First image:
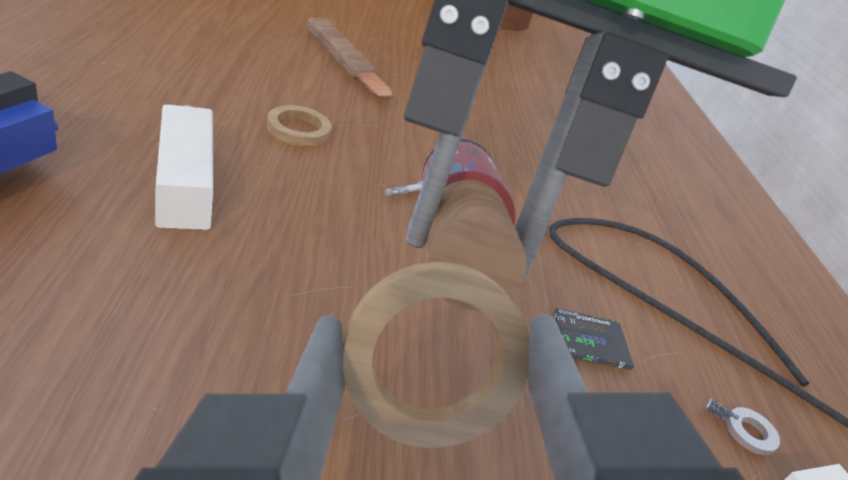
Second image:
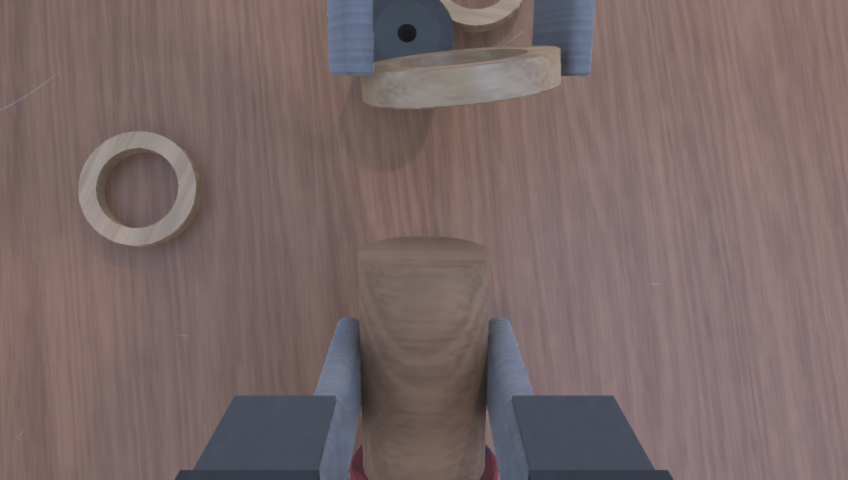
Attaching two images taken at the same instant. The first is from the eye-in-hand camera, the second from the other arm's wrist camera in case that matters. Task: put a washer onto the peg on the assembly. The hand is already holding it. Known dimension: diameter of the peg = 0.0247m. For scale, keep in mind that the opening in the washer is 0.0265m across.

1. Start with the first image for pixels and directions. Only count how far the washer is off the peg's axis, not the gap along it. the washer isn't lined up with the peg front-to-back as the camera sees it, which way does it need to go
forward, toward the camera
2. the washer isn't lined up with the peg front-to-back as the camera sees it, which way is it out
back, away from the camera
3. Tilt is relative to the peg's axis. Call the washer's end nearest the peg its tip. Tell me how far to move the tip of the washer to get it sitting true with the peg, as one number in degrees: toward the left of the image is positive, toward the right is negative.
-8°
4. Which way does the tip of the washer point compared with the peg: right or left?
Left
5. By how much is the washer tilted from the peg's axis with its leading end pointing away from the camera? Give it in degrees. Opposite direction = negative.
4
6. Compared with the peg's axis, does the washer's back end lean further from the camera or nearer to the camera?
Nearer
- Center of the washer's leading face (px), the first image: (434,349)
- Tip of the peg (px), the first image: (476,264)
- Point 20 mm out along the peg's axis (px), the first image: (482,294)
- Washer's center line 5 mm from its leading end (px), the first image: (437,358)
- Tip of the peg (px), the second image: (424,251)
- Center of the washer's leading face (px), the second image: (460,90)
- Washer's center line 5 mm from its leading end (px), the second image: (458,64)
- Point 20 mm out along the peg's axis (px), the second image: (424,143)
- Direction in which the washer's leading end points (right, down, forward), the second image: [0.10, 0.93, 0.35]
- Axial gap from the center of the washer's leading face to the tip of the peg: 29.0 mm
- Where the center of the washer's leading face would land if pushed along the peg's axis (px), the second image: (458,236)
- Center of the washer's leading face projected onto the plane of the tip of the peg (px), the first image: (434,297)
